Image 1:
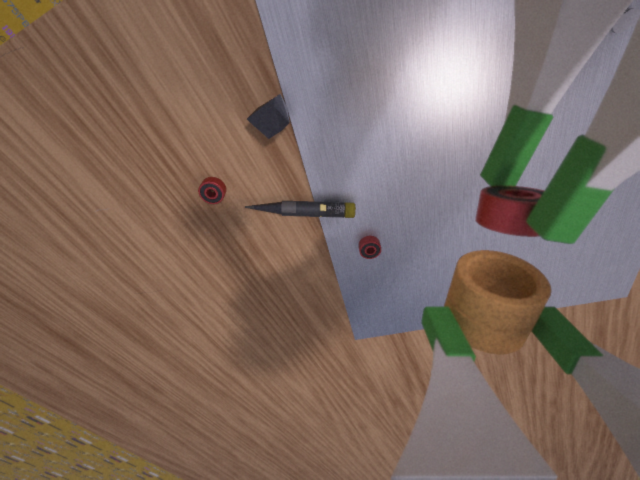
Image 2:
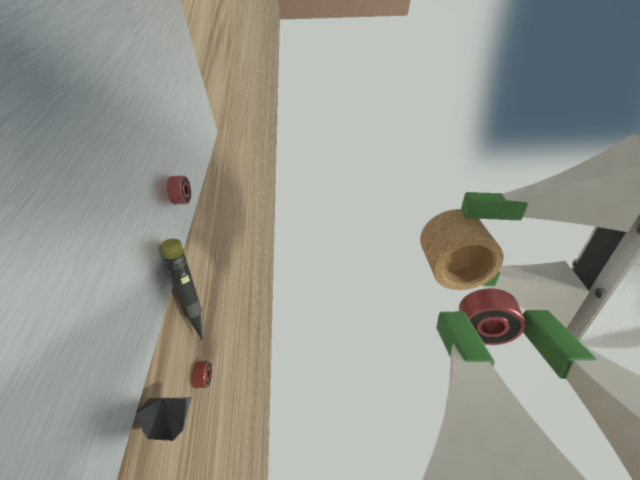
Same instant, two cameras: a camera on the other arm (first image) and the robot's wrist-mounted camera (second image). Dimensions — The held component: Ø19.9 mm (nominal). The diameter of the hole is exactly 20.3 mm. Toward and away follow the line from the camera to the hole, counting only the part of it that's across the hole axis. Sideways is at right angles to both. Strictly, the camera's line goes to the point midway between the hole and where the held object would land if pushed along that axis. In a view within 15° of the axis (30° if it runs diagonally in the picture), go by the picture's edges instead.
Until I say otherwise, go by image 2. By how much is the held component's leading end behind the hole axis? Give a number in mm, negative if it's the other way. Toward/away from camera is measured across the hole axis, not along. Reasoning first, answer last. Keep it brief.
Image 2: leading end at (487, 308), hole at (468, 266)
Image 1: leading end at (512, 223), hole at (502, 274)
Let g be the gap along the axis, d the offset away from image 2's camera, and s the offset to the right in image 2
s ≈ -1.5 mm
In image 2 it looks 16.4 mm out along the axis: 0.72 g + 0.69 d = 16.4
In image 1 it looks 14.9 mm out along the axis: 0.82 g - 0.53 d - 0.2 s = 14.9
Solving: g = 19.8 mm, d = 3.1 mm
Final answer: +3.1
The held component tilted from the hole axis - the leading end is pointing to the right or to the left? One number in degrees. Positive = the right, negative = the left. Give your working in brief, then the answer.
Leading end at (487, 308)
10 mm back along its center line: (493, 329)
If it were straight, that would be at (499, 329)
The difference has a component of 5.3 px to the left
At about 3.11 px/mm, that's 5.3 / 3.11 = 1.7 mm
Its back end leans asin(1.7 / 10) = 10° that way, so its leading end points to the right
Final answer: +10
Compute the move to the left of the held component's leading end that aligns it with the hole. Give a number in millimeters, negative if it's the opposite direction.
-1.5
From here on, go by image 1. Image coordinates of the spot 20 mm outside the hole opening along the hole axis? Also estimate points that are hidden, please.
(523, 222)
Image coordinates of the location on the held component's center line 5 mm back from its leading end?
(516, 207)
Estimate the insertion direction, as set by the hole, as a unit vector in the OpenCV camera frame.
[0.00, 0.82, 0.57]
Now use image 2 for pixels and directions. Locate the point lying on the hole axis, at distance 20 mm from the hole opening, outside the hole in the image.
(489, 301)
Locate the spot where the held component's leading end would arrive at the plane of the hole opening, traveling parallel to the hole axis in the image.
(467, 272)
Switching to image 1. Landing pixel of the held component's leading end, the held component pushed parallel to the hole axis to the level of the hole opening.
(492, 275)
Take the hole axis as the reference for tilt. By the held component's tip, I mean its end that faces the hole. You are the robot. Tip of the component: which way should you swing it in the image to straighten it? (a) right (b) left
b
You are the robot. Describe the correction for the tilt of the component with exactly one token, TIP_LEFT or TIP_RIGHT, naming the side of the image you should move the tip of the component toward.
TIP_LEFT
